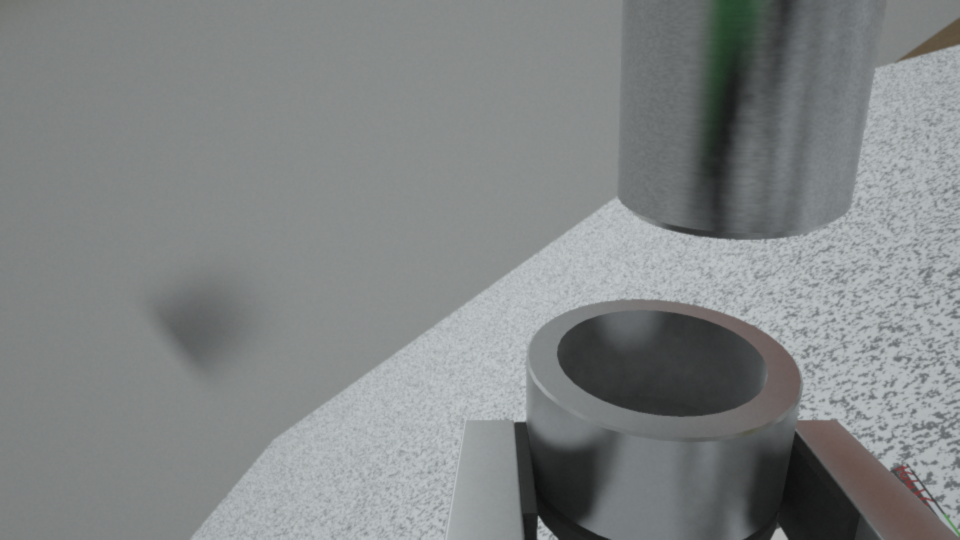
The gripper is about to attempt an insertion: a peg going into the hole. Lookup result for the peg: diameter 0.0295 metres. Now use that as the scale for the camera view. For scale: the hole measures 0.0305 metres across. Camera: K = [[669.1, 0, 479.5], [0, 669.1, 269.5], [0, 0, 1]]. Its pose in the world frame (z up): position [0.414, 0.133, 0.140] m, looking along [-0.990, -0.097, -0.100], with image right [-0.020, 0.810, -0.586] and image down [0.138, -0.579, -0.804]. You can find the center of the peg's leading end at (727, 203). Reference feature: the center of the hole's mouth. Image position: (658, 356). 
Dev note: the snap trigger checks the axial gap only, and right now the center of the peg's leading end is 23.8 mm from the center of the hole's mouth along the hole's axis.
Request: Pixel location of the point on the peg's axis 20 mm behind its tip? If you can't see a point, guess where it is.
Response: (741, 50)

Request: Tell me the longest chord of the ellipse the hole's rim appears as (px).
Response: 211 px

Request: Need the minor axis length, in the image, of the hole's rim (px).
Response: 104 px

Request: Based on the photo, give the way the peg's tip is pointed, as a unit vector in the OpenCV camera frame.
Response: [0.06, 0.91, 0.41]

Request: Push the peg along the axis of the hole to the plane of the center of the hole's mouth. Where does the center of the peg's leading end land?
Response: (708, 355)

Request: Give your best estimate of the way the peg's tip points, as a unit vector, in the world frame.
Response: [-0.28, -0.52, -0.81]

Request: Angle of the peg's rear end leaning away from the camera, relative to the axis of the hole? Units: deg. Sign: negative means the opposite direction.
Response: -1

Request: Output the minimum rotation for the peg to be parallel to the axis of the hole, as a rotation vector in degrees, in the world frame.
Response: [-2, 0, 1]

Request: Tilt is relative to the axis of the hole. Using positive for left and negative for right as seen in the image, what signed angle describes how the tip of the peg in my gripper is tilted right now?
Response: -2°
